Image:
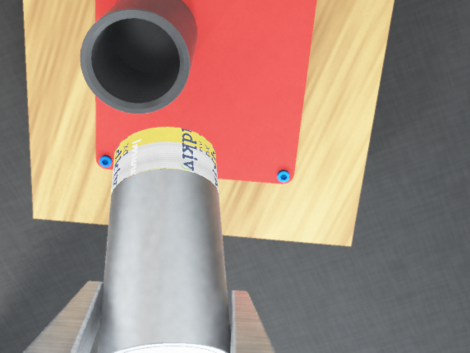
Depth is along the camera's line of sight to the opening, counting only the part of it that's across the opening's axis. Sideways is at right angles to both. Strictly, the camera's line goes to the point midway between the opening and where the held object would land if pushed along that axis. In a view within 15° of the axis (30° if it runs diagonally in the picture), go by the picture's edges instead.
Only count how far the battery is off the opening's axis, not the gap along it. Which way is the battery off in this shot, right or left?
It's off to the right.
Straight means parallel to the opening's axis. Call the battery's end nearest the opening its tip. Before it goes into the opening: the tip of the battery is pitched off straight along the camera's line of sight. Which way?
Toward the lens
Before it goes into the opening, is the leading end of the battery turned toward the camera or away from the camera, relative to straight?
toward
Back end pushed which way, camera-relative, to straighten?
Toward the camera.
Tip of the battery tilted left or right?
Left
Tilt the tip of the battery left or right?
Right
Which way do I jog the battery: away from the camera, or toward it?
toward
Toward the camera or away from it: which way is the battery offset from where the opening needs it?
Away
